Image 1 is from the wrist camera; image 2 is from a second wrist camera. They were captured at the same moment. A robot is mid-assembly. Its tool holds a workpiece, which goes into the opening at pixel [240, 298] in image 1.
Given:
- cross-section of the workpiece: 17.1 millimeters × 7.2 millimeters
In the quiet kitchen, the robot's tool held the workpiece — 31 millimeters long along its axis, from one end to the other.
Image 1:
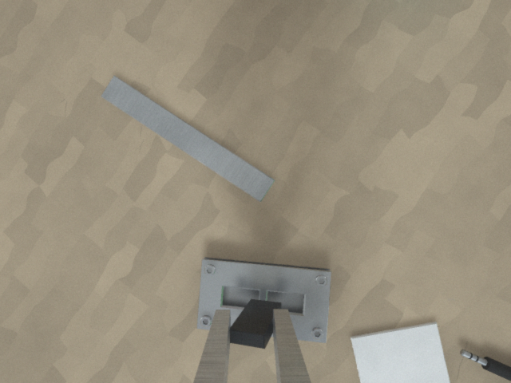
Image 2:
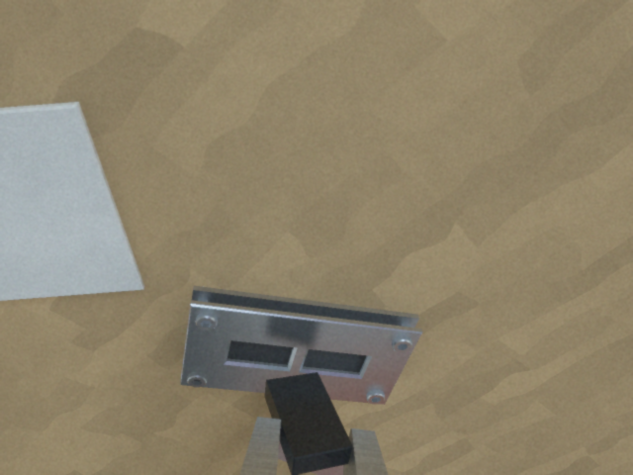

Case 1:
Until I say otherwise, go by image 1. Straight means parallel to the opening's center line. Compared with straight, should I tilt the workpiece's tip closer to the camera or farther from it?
Farther from the camera.

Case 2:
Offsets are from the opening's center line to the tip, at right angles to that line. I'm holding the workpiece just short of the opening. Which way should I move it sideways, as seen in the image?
Left.

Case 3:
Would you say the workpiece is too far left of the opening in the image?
No

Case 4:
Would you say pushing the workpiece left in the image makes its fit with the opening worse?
No

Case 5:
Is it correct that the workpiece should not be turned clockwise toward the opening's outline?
No

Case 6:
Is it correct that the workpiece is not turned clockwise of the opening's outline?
Yes

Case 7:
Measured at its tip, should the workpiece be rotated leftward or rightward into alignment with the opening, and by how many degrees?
Leftward, 11°

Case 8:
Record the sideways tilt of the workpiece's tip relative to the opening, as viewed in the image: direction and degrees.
Right, 11°
